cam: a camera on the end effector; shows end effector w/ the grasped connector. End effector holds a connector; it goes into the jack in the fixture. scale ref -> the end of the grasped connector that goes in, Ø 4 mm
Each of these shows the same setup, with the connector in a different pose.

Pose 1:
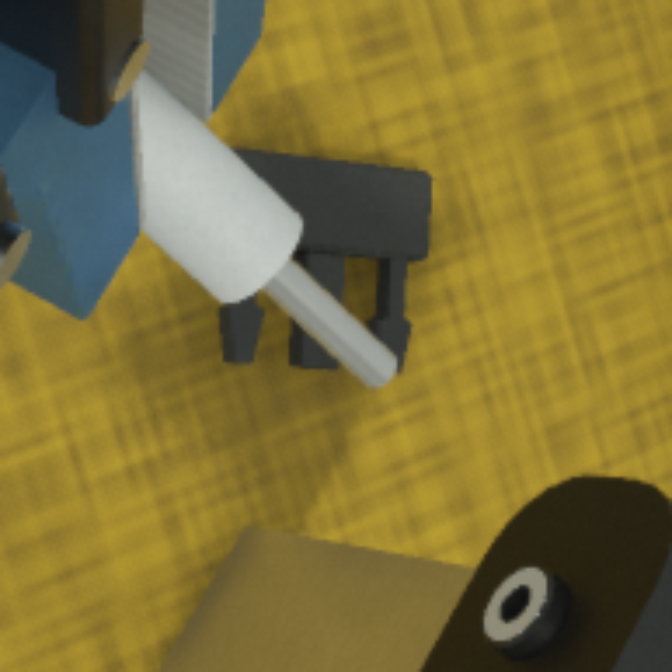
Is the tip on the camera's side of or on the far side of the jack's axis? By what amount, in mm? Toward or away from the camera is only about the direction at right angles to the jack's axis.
2.7 mm to the far side
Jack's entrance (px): (515, 604)
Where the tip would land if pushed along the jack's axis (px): (562, 519)

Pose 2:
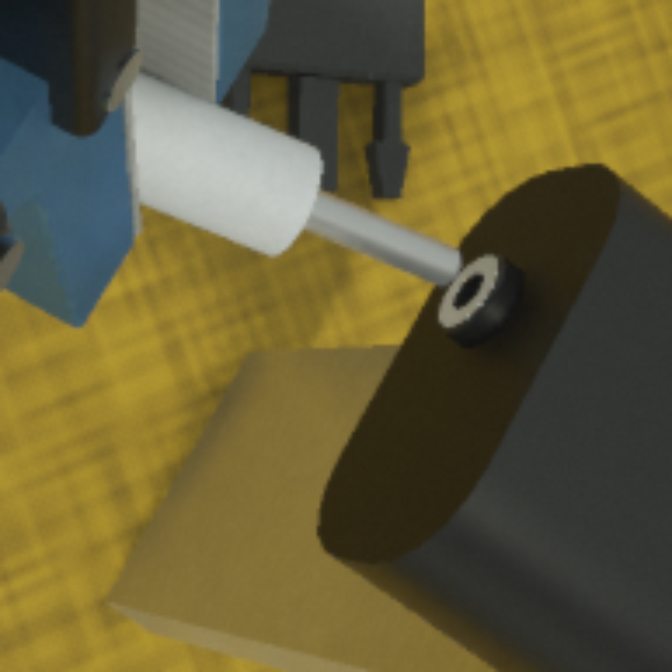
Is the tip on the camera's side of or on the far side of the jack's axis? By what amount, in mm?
2.6 mm to the camera's side
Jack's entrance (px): (468, 291)
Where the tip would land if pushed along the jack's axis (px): (482, 291)

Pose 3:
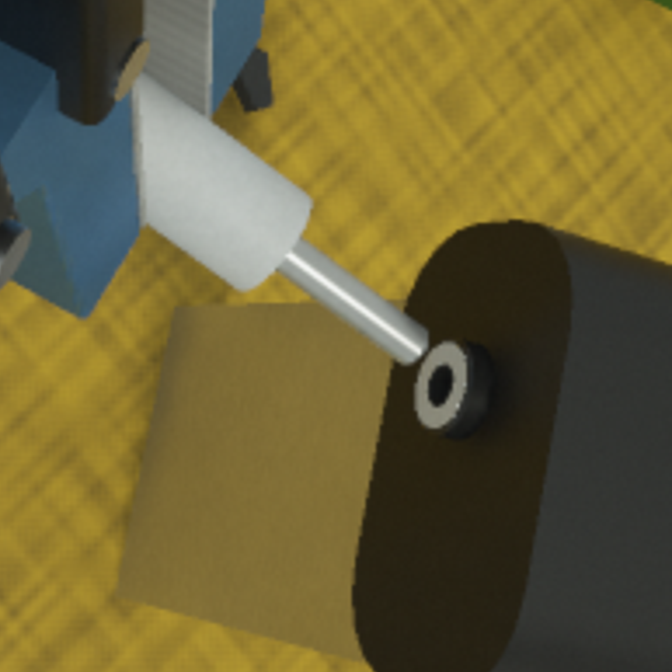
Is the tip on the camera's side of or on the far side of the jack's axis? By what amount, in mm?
0.4 mm to the far side
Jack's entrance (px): (440, 385)
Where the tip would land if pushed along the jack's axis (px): (445, 357)

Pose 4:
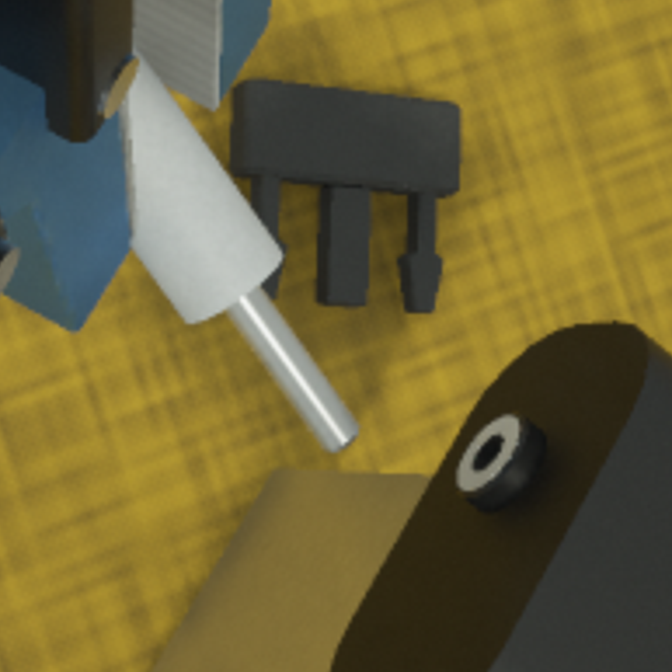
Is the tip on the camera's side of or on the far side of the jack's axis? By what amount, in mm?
2.5 mm to the far side
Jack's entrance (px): (488, 453)
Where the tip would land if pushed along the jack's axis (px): (432, 508)

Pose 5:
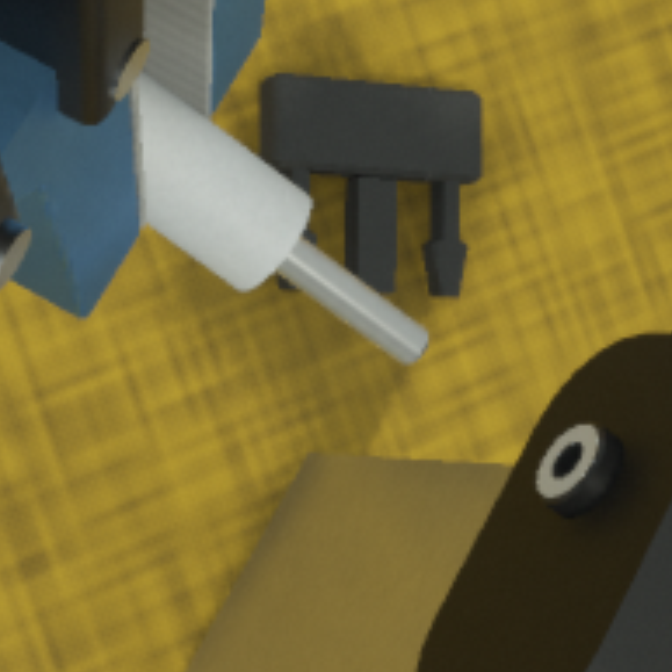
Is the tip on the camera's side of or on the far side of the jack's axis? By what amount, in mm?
0.0 mm
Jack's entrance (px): (567, 460)
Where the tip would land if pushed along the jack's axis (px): (567, 460)
